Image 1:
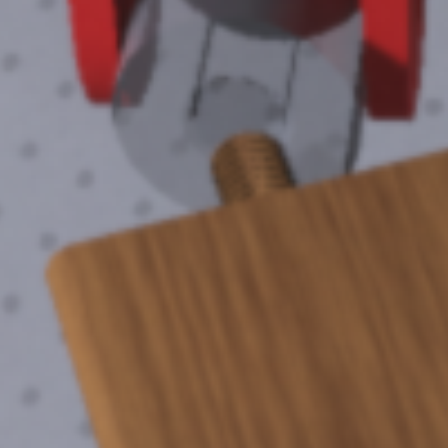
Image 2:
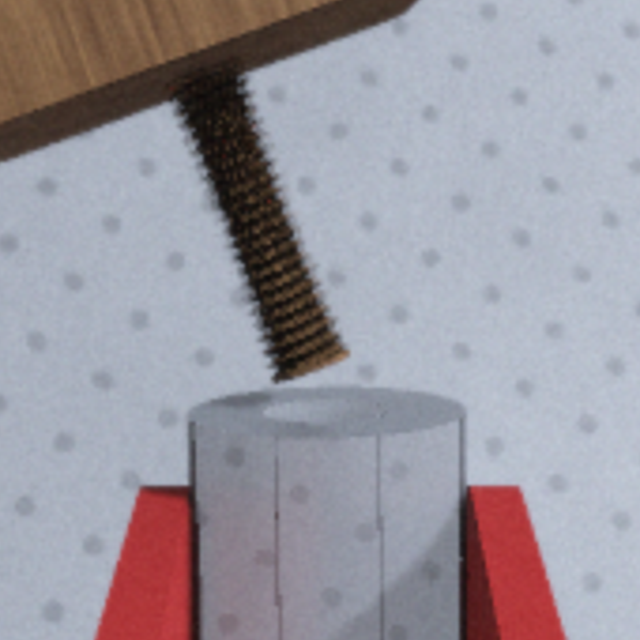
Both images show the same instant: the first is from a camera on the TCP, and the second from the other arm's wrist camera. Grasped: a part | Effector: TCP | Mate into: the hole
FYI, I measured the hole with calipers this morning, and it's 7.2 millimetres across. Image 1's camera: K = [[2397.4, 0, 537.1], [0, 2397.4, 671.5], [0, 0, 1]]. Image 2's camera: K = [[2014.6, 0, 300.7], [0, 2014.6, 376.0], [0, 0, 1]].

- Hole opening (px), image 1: (237, 123)
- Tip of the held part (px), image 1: (247, 160)
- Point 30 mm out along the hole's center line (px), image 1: (187, 393)
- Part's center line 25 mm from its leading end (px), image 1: (328, 395)
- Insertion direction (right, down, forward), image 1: [0.03, -0.76, 0.65]
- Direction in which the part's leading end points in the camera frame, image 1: [-0.30, -0.78, 0.55]
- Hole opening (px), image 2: (326, 410)
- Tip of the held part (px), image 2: (311, 369)
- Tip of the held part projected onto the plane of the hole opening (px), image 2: (312, 407)
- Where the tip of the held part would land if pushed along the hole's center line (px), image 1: (250, 138)

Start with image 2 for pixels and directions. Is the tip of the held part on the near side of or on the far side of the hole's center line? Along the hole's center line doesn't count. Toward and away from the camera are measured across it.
Far side

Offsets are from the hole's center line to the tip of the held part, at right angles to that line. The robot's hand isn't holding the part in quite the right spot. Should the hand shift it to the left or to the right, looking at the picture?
It should shift it to the right.

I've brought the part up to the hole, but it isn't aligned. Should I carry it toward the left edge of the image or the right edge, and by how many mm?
The right edge, 1.0 mm

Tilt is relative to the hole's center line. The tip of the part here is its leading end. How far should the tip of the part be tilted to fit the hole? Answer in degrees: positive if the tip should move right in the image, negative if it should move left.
-19°

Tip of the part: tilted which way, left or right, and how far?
19° to the right

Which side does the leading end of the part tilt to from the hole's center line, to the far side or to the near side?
Near side

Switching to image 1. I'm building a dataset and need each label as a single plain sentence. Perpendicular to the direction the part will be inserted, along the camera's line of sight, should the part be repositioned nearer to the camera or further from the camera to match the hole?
It should be repositioned nearer to the camera.
